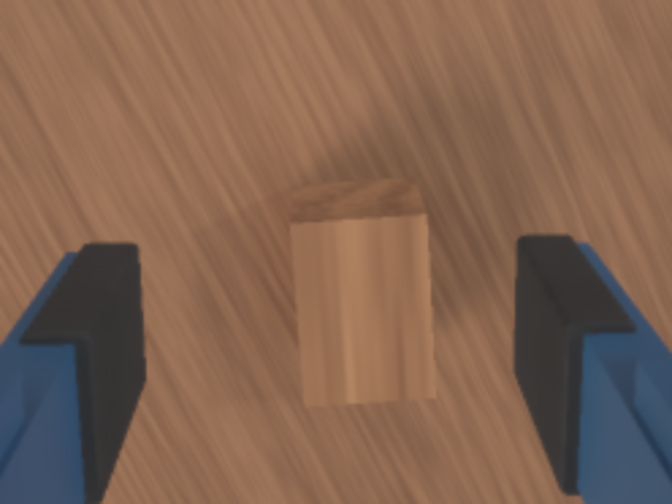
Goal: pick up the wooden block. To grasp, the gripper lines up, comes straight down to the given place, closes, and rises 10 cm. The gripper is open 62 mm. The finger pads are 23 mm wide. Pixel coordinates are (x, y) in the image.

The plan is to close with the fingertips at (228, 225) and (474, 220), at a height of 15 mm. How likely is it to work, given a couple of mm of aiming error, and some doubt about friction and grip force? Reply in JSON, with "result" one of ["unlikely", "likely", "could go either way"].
{"result": "likely"}
